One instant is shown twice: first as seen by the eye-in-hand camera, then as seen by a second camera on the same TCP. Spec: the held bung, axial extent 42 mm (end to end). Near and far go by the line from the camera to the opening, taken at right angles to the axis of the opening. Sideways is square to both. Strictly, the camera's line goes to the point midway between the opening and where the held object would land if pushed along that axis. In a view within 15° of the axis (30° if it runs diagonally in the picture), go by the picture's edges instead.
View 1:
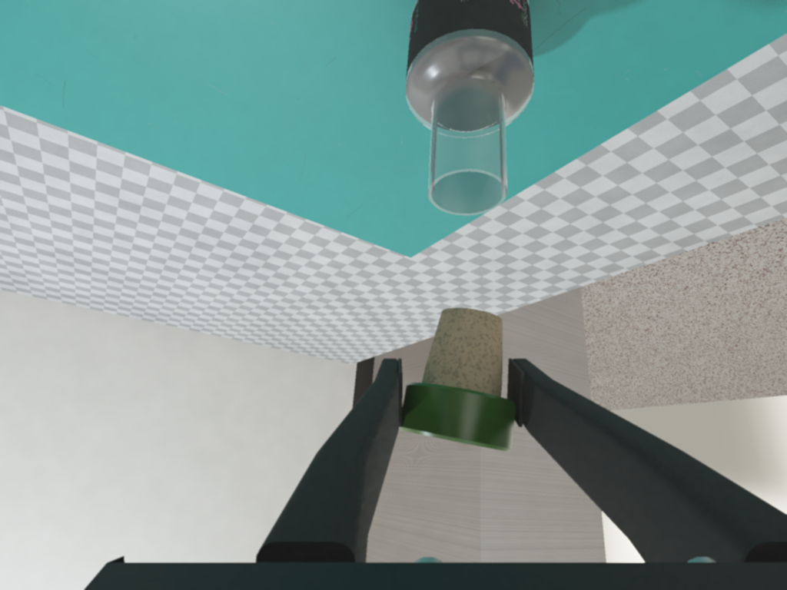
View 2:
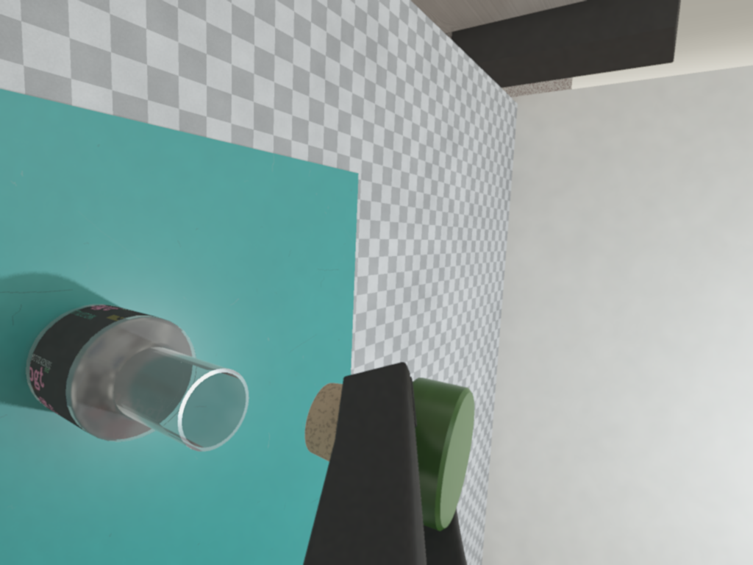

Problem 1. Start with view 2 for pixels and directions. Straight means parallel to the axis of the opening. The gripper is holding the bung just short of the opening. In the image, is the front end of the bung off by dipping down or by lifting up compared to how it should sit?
down

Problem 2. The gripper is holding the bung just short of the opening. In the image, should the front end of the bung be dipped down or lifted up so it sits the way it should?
up

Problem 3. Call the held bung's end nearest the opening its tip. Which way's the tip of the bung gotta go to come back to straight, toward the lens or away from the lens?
Away

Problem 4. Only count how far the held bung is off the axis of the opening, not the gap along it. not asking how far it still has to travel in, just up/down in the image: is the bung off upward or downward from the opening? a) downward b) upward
b
